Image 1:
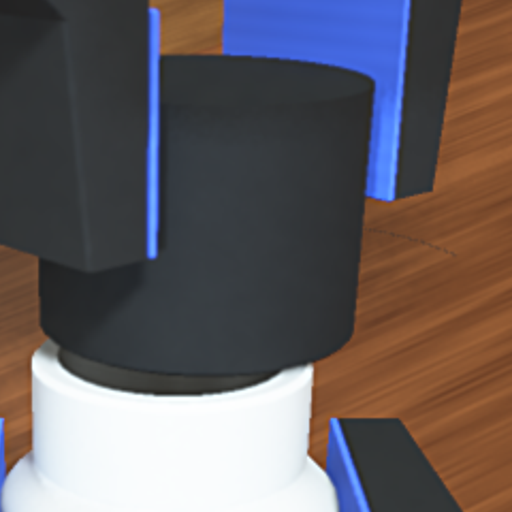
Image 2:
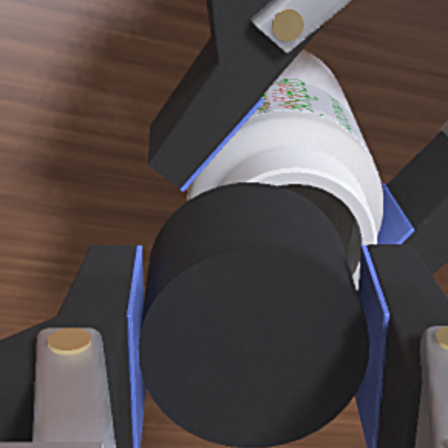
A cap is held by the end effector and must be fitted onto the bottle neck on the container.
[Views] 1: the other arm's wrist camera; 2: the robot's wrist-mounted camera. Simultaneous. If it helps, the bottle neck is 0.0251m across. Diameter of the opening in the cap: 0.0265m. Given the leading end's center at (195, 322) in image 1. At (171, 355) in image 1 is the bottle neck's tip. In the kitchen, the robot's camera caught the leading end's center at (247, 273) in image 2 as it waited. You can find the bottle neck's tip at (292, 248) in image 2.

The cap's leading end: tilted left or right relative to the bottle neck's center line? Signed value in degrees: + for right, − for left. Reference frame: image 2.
0.0
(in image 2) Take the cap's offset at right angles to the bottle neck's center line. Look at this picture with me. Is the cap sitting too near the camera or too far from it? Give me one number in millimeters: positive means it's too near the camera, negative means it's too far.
-3 mm
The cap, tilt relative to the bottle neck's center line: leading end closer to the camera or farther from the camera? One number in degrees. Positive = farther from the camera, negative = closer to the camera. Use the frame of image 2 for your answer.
0.5
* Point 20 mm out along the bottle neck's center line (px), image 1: (177, 128)
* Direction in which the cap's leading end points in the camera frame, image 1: [-0.01, 0.91, 0.41]
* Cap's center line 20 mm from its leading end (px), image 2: (253, 343)
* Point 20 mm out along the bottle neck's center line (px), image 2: (305, 316)
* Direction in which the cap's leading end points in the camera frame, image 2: [-0.02, -0.41, 0.91]
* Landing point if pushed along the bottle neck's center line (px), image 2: (247, 271)
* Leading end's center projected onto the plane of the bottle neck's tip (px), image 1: (195, 329)
